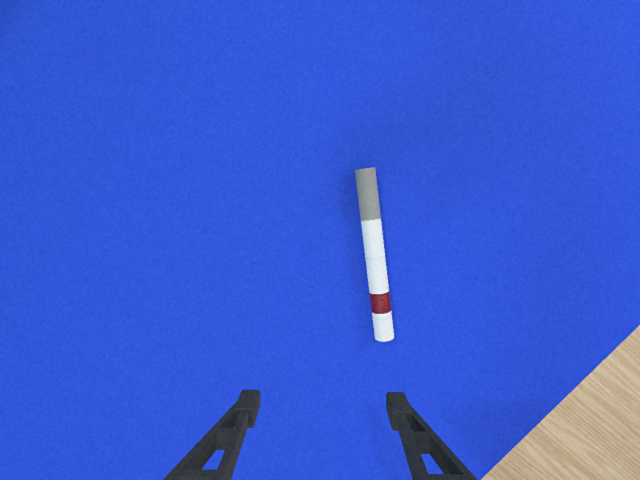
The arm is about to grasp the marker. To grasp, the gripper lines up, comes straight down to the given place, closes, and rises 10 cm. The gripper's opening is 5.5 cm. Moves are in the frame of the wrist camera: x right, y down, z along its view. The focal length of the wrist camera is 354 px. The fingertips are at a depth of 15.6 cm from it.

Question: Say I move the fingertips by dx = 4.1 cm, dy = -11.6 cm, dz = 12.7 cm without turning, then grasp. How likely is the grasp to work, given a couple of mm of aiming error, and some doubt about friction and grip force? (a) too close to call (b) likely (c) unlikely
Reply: b
